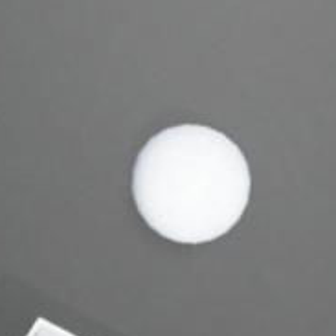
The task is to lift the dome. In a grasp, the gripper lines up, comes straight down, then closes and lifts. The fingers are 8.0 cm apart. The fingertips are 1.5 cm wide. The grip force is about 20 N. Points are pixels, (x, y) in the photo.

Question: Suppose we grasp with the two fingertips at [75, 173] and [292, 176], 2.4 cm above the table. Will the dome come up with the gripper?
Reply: No
